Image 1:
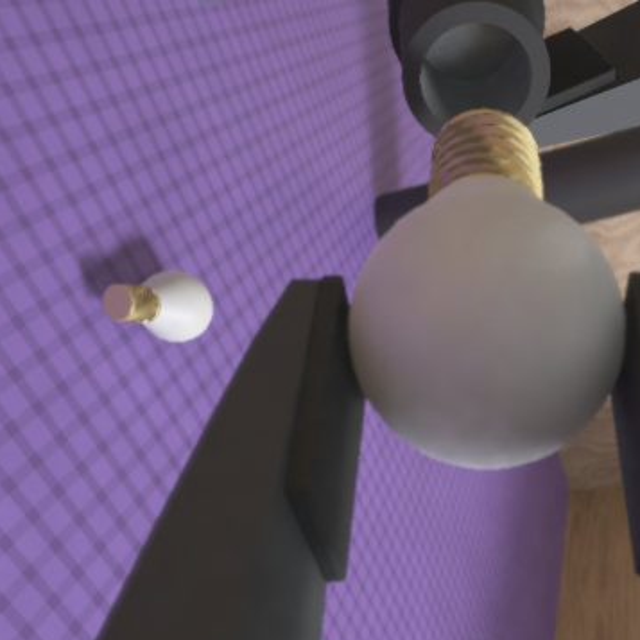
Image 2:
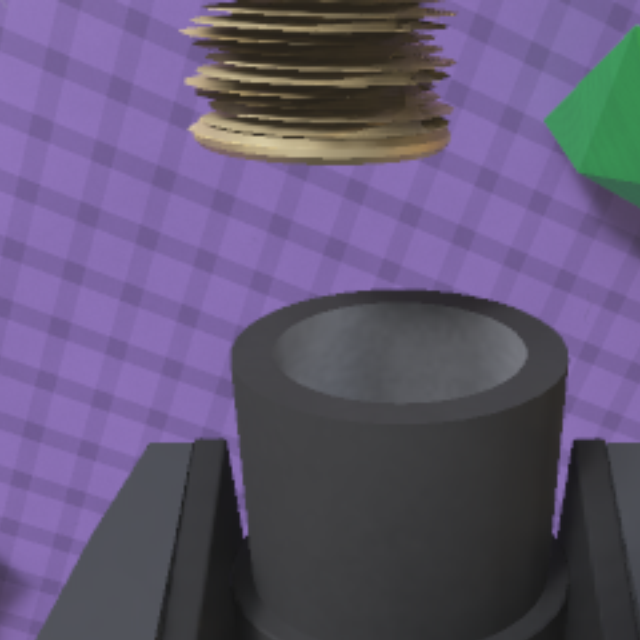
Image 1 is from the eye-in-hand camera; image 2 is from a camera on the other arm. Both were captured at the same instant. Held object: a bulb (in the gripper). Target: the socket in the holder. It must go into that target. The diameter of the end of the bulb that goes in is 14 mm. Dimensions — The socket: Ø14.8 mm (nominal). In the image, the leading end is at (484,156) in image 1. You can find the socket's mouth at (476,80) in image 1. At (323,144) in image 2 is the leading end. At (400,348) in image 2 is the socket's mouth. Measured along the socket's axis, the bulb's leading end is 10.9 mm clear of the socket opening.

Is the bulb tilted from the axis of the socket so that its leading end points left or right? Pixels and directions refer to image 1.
Right
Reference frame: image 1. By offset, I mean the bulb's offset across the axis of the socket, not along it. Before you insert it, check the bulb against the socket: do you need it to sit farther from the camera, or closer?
Closer
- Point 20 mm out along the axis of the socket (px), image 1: (491,170)
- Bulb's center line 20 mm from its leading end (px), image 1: (486,261)
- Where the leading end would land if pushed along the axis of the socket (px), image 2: (331,342)
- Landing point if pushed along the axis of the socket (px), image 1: (477,110)
